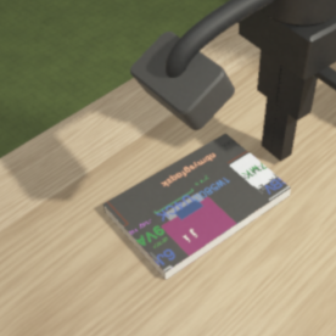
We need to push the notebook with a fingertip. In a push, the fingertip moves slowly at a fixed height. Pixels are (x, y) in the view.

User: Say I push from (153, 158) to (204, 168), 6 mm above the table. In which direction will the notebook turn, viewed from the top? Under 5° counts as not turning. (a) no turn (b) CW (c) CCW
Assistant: b
